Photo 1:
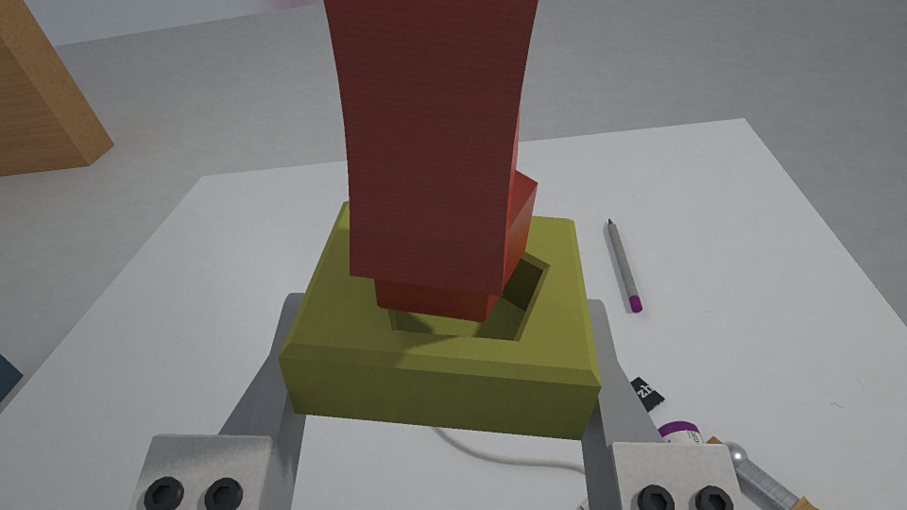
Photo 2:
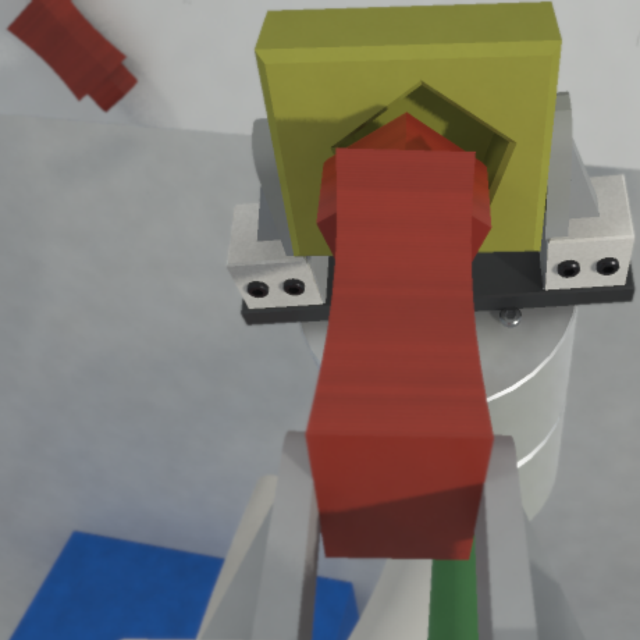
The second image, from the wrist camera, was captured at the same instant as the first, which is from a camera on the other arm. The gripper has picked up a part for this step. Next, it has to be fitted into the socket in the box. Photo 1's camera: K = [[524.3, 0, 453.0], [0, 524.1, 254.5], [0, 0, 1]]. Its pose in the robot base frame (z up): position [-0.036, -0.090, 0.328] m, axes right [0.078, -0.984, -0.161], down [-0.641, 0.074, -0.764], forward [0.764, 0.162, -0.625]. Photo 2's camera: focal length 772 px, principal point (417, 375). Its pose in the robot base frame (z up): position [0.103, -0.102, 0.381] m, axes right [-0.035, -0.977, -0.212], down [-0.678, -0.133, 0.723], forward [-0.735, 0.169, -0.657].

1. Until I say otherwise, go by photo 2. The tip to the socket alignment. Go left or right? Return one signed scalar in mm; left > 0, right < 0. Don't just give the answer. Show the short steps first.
Tip at (405, 180), socket at (424, 171)
Gap along the axis ≈ 2.5 mm
Pushed straight in, it lands at (405, 172)
Its miss has a component of 18.7 px left
Scale that way ≈ 5.84 px/mm
Offset = 18.7 / 5.84 = 3.2 mm
So: -3.2
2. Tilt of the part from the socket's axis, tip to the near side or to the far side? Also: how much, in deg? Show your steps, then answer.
If it were straight, the part would be seen about 33° from end-on
It's seen about 39° from end-on
Its rear end leans 39 - 33 = 6° to the far side, so its tip points to the near side
So: Near side, 6°
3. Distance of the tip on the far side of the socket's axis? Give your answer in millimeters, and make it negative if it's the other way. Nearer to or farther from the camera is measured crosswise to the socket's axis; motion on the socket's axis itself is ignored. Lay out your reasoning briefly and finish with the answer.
Photo 2: tip at (405, 180), socket at (424, 171)
Photo 1: tip at (442, 264), socket at (461, 277)
Let g be the gap along the axis, d the offset away from photo 2's camera, and s the offset to the right in photo 2
s ≈ -3.2 mm
In photo 2 it looks 1.4 mm out along the axis: 0.54 g + 0.84 d + 0.02 s = 1.4
In photo 1 it looks 1.9 mm out along the axis: 0.74 g - 0.67 d - 0.05 s = 1.9
Solving: g = 2.5 mm, d = 0.1 mm
So: +0.1
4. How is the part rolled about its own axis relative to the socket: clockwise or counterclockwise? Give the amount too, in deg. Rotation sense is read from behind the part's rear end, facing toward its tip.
Clockwise, 4°
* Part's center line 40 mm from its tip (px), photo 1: (450, 22)
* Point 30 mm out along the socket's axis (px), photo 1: (473, 111)
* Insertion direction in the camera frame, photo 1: [-0.04, 0.76, 0.64]
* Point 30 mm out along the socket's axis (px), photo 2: (423, 287)
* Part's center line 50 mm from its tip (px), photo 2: (399, 430)
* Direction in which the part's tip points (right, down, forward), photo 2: [0.00, -0.80, 0.60]
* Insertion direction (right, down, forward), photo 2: [0.01, -0.74, 0.68]
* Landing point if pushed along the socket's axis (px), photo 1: (442, 275)
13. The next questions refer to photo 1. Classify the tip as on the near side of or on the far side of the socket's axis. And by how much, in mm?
Far side, 0.2 mm
